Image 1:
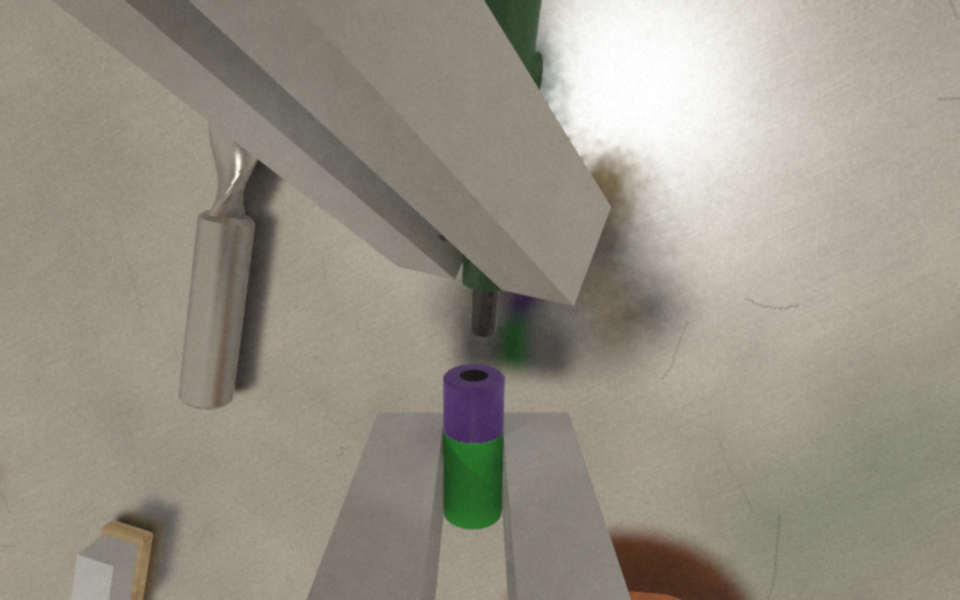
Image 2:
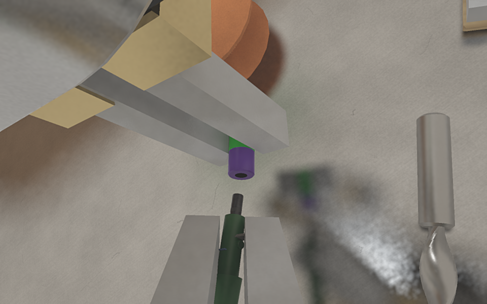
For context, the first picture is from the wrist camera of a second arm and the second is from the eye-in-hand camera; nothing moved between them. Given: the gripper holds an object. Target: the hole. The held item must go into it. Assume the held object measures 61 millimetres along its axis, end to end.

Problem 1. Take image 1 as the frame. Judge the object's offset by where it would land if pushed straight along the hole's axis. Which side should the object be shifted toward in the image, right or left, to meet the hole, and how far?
Left, 1 mm
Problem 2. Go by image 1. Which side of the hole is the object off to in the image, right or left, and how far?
Right, 1 mm
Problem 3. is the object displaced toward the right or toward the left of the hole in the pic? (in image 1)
toward the right
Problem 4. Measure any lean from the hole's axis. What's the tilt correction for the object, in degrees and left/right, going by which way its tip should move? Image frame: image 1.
3° right
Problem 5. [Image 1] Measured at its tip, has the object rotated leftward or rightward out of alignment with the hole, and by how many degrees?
Leftward, 3°
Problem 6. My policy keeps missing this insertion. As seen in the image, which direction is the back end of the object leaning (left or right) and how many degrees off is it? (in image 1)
Right, 3 degrees
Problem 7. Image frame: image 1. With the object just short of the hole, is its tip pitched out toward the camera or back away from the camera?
Back away from the camera
